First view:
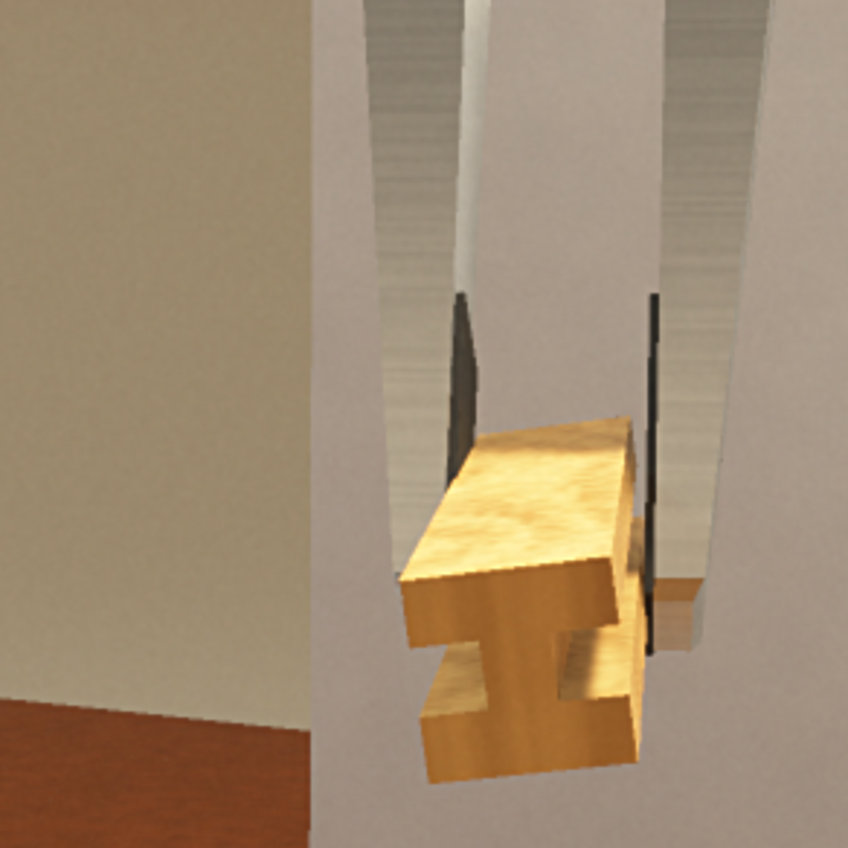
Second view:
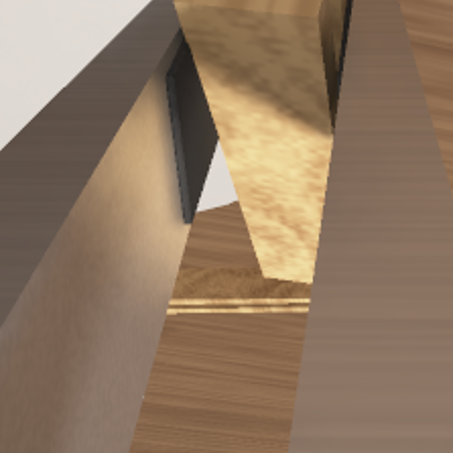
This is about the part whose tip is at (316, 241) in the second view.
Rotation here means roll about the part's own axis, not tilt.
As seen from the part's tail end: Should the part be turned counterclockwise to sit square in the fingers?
Yes
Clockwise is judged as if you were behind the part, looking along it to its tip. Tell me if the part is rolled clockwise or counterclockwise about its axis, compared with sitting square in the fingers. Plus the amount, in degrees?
8.1° clockwise
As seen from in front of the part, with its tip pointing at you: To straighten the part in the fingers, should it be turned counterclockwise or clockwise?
Clockwise
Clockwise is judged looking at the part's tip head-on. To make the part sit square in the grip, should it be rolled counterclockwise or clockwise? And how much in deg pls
8.1° clockwise
